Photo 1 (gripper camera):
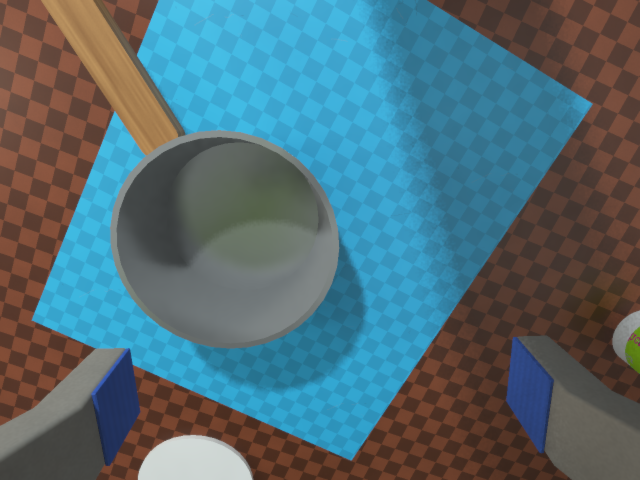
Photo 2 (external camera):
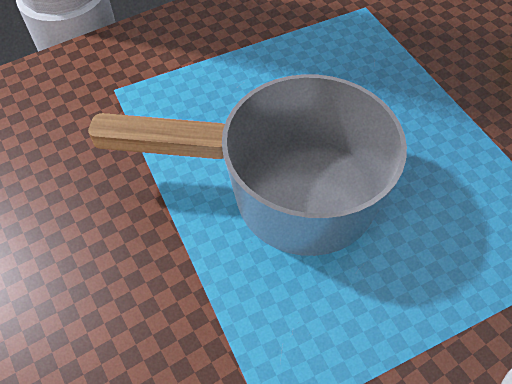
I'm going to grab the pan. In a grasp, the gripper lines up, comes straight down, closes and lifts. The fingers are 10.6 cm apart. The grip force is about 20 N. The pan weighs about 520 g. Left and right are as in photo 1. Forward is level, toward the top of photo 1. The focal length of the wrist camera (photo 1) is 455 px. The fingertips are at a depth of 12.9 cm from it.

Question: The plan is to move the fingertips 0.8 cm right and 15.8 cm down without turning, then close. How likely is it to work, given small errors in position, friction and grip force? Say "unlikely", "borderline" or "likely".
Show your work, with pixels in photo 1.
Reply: Open fingertips: (246, 231) and (417, 226)
Their height above the table: 3.9 cm
Way in: clear.
The fingers overlap it by 2.8 cm from their tips.
Width at the pads: 0.7 cm
Once gripped, the pads press on it about 10° from head-on.
Weight: about 520 g
Center of mass: (232, 220), 6.2 cm horizontally from the middle of where it's gripped
The pads can hold that.
Answer: likely
